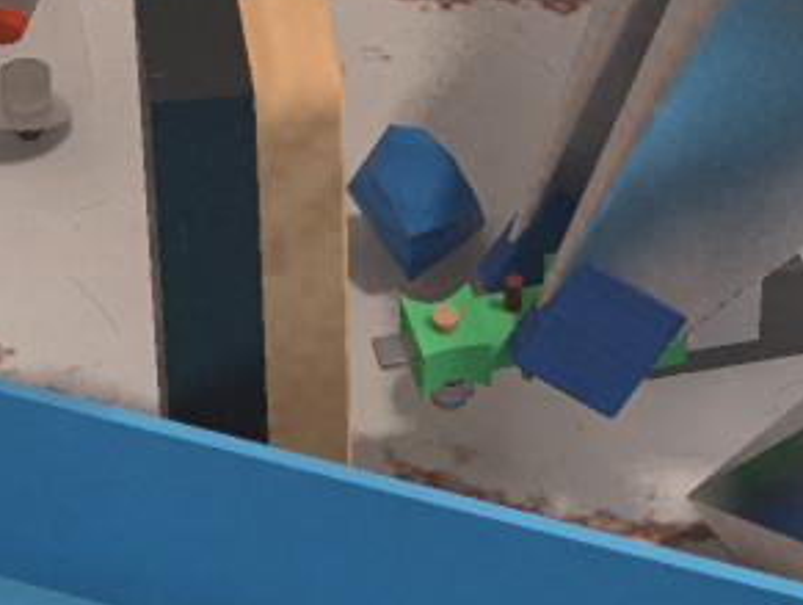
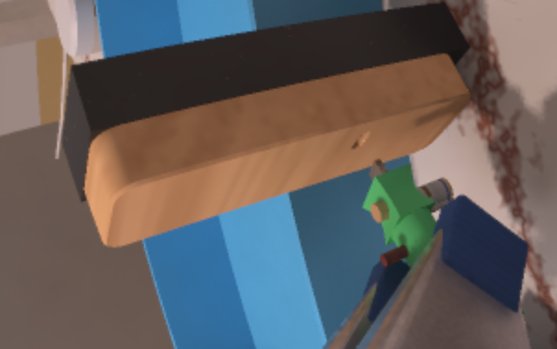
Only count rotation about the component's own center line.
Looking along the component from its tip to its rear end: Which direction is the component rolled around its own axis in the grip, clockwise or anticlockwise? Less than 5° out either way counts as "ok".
clockwise
